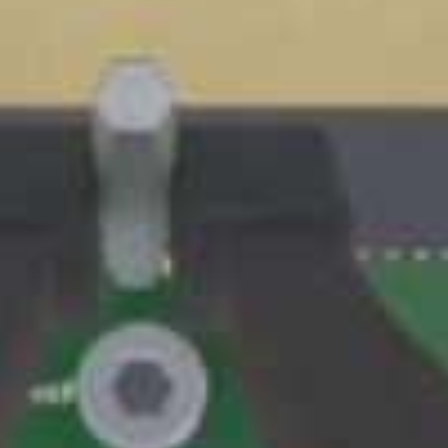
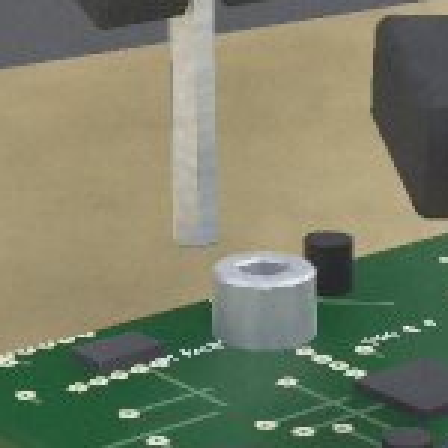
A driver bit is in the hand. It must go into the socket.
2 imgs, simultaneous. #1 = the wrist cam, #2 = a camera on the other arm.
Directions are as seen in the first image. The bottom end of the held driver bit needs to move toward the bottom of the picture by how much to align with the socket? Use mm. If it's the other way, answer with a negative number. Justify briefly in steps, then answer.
Tip at (135, 260), socket at (142, 385)
Gap along the axis ≈ 0.2 mm
Pushed straight in, it lands at (135, 260)
Its miss has a component of 124.8 px toward the top of the picture
Scale that way ≈ 13.59 px/mm
Offset = 124.8 / 13.59 = 9.2 mm
=> 9.2

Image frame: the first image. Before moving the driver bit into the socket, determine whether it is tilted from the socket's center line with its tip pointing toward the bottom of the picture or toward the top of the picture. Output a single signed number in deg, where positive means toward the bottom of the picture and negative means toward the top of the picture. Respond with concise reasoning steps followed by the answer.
Tip at (135, 260)
30 mm back along its center line: (134, 169)
If it were straight, that would be at (135, 167)
The difference has a component of 2.2 px toward the bottom of the picture
At about 16.4 px/mm, that's 2.2 / 16.4 = 0.1 mm
Its upper end leans asin(0.1 / 30) = 0° that way
=> 0
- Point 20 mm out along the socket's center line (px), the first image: (143, 346)
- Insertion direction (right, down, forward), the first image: [0.00, 0.24, 0.97]
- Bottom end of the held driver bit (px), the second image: (195, 241)
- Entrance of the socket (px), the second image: (263, 266)
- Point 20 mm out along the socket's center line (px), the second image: (259, 49)
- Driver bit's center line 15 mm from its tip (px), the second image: (192, 86)
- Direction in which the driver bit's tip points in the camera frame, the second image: [0.04, 0.98, 0.21]
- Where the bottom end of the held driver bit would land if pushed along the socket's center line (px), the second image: (195, 243)
